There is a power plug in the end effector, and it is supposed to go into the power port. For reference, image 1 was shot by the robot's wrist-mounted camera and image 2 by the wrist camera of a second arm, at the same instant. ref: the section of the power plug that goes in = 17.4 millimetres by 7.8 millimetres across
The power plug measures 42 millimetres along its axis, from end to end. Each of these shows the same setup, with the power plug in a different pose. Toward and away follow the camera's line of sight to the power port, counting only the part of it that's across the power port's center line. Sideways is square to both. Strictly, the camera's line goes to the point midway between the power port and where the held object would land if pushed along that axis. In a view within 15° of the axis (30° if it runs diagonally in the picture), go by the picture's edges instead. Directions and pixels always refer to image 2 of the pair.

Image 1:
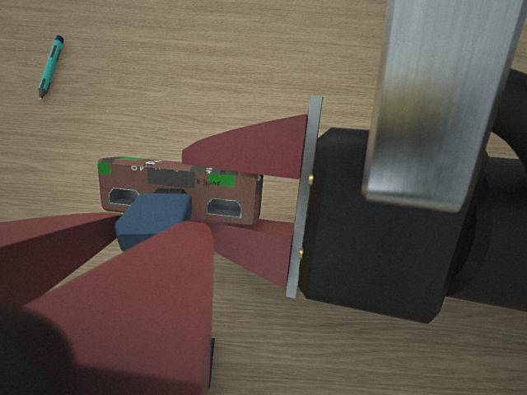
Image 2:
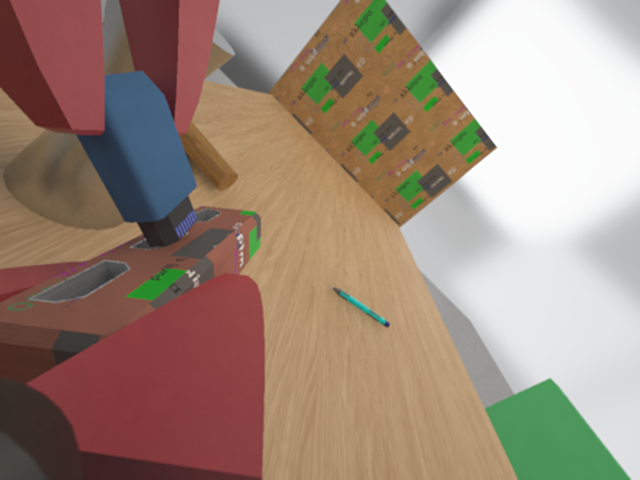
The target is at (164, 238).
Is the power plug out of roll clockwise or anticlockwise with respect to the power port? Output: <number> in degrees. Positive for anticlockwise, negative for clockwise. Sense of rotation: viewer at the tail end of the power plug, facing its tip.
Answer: 0
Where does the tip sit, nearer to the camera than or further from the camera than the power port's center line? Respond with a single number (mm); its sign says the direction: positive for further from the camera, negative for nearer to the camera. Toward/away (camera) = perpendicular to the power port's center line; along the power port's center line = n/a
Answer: -2.4
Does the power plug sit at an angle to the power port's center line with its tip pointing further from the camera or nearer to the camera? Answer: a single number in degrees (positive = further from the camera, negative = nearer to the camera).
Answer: 7

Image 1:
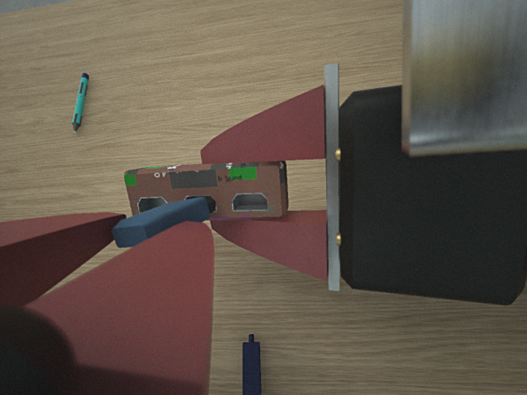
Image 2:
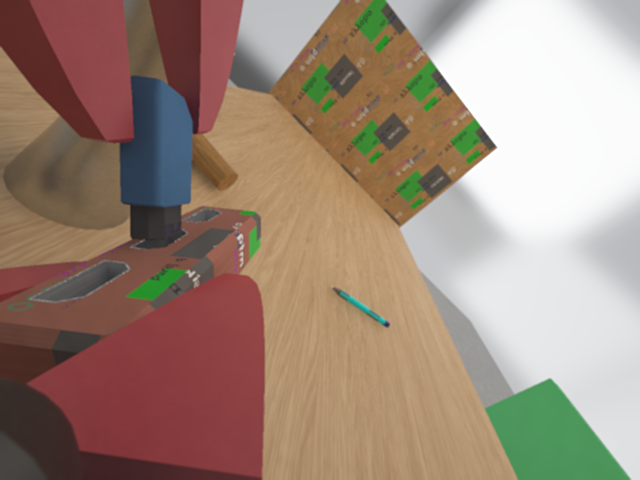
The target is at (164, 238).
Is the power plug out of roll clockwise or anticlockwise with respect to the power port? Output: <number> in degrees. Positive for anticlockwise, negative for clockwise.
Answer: 9
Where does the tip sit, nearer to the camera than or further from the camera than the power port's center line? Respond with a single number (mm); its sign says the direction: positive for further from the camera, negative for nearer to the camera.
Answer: -1.4
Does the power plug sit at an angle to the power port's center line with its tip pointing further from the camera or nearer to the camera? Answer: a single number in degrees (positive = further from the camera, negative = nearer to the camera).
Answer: -9

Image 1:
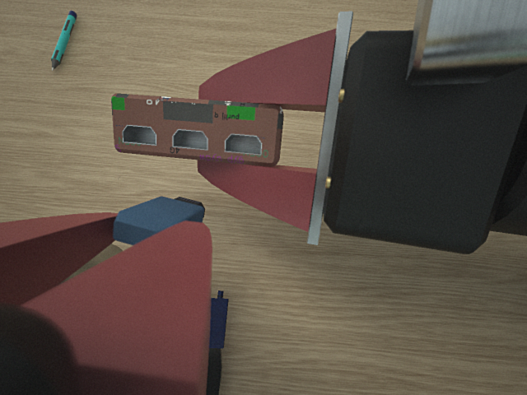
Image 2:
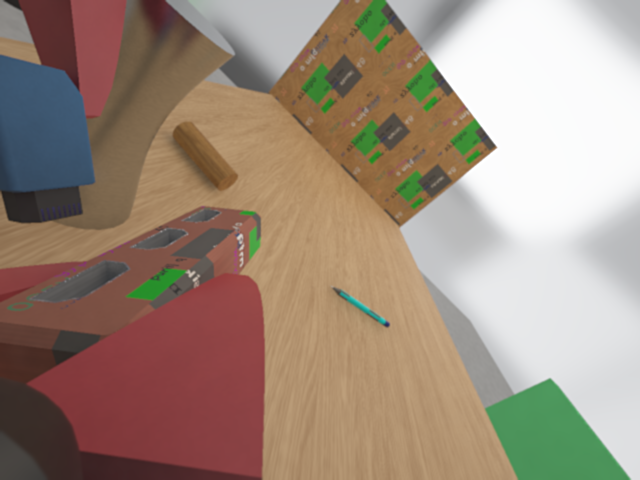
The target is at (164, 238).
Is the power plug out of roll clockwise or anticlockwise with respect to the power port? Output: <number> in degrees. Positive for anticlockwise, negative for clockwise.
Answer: -7
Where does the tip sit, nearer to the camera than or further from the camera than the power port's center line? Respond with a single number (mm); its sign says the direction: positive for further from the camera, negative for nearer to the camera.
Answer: 21.4
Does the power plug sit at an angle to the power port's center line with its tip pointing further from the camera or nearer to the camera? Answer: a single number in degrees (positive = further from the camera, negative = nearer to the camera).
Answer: -1

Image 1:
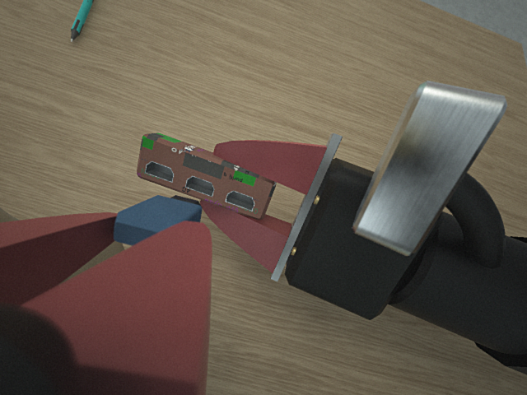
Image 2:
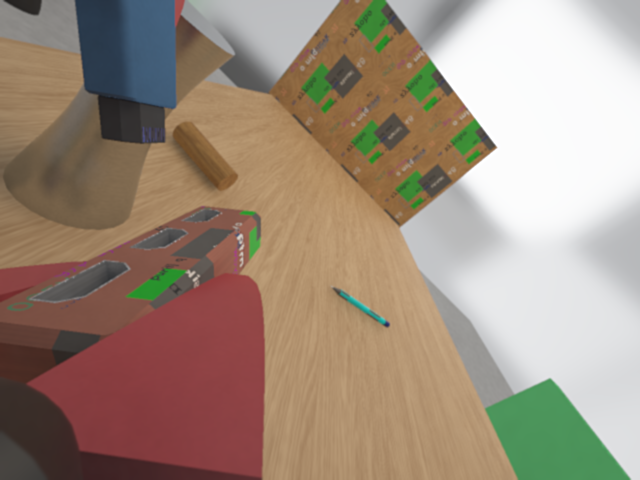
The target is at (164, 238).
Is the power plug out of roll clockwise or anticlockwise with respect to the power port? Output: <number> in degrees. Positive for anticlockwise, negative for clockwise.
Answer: 6
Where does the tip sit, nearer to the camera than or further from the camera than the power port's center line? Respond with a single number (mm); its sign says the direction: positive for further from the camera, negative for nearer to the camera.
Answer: -1.8

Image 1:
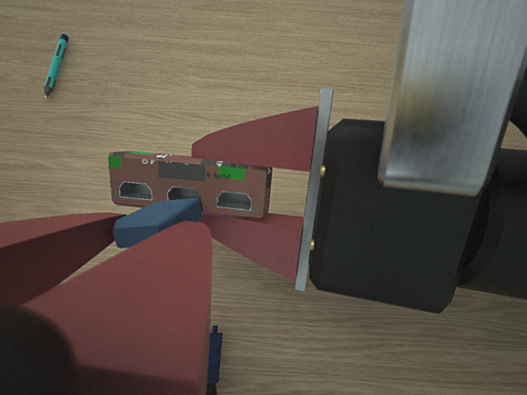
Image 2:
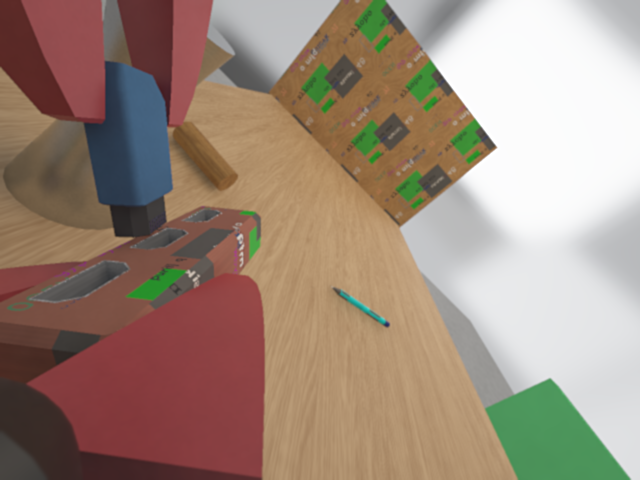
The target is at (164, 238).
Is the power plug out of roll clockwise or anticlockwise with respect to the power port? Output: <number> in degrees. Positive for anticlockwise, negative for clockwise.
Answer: 11
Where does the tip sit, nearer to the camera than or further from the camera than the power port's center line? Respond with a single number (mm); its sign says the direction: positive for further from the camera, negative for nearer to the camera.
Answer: -0.1
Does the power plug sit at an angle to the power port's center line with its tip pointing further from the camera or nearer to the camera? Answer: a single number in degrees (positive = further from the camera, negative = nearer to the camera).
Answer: 0
